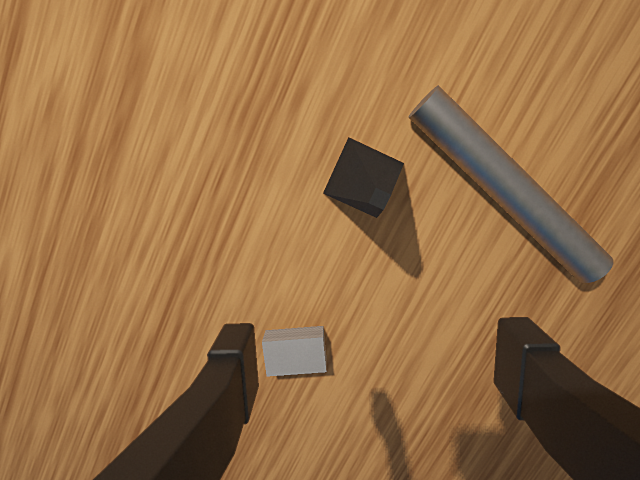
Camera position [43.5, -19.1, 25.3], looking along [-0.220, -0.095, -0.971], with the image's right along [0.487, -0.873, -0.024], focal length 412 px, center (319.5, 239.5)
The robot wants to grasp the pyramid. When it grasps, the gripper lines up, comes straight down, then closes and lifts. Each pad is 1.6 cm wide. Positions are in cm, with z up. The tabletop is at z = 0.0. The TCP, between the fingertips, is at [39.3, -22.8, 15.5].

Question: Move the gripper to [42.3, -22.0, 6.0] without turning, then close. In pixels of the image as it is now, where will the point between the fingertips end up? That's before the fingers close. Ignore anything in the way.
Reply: [373, 193]

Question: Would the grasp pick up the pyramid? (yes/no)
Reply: yes
